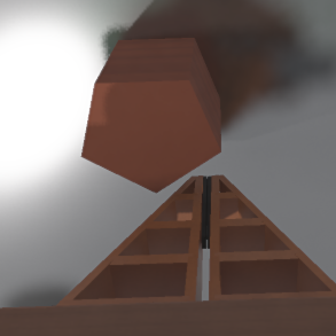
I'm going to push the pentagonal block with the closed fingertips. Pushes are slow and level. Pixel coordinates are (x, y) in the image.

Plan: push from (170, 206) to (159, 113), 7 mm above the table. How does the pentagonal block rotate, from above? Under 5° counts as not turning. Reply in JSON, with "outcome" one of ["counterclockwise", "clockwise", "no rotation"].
{"outcome": "no rotation"}
